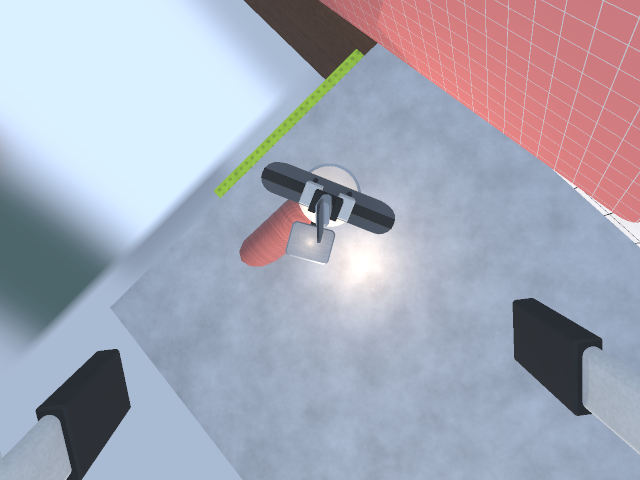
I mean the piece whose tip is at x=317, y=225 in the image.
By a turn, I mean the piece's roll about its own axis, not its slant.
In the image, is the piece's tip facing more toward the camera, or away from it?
toward

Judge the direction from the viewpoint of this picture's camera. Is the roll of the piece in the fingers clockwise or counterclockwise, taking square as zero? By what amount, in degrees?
21.6 degrees counterclockwise

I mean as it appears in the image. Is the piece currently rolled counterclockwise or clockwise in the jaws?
counterclockwise

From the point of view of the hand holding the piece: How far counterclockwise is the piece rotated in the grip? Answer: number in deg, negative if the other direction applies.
-21.6

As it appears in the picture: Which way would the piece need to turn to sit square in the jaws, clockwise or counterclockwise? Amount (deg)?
21.6 degrees clockwise
